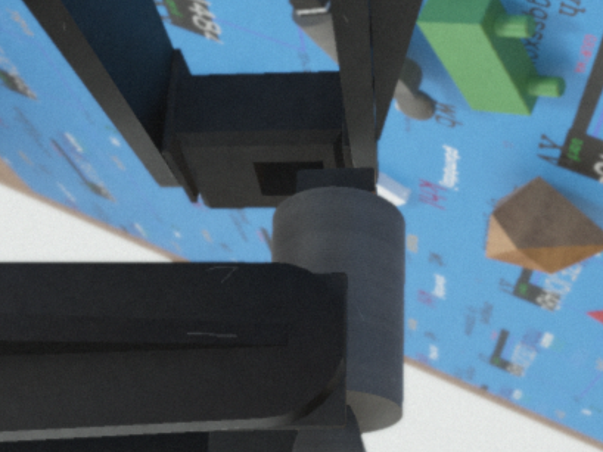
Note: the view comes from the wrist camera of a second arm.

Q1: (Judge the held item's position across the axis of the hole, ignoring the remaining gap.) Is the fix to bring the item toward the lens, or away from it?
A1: Away from the lens, 16 mm.
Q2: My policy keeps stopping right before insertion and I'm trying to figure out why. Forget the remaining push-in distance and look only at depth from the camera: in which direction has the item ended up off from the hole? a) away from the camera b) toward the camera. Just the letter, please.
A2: b
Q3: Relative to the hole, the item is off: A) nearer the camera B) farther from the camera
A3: A
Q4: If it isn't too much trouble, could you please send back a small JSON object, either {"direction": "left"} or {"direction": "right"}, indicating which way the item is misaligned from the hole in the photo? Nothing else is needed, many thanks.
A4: {"direction": "right"}
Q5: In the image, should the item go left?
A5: Yes
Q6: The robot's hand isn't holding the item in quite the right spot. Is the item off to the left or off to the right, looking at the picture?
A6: It's off to the right.
